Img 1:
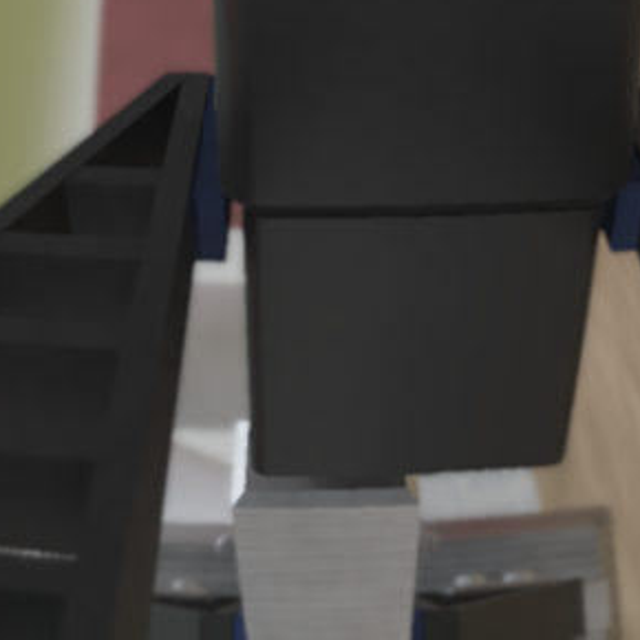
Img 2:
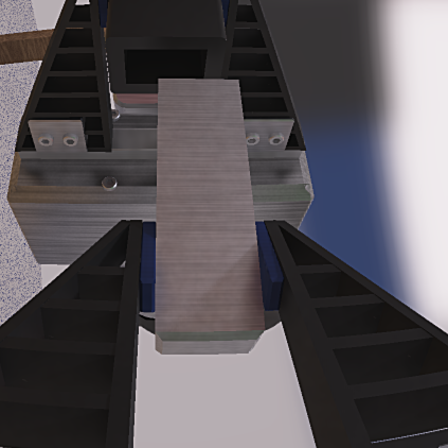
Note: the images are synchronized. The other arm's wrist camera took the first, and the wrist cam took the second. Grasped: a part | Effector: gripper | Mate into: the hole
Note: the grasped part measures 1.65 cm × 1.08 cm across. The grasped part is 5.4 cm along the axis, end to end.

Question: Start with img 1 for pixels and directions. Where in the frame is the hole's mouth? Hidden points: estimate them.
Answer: (402, 397)

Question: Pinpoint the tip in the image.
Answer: (325, 454)

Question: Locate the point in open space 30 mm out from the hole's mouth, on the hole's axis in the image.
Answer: (388, 604)

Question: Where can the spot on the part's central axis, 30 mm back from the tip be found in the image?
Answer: (328, 619)

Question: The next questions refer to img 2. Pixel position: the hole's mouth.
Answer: (165, 67)

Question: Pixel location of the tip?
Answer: (196, 92)

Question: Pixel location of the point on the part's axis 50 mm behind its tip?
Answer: (206, 323)

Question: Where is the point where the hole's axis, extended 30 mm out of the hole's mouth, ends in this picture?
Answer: (167, 190)

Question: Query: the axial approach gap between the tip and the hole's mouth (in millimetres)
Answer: 7.1 mm

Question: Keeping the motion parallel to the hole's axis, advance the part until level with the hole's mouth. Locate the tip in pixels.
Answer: (195, 66)

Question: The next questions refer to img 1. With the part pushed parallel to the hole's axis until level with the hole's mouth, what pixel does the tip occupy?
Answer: (325, 398)

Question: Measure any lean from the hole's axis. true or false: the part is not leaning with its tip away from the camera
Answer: true

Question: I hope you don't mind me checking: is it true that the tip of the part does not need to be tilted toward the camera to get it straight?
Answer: Yes

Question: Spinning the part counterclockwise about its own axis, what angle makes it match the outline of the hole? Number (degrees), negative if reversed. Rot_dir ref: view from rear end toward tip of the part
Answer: 0

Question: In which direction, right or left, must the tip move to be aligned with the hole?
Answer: right

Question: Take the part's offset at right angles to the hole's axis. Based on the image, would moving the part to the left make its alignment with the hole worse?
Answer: Yes

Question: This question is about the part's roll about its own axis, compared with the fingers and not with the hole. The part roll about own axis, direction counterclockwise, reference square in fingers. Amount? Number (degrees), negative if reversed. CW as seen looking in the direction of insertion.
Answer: 0
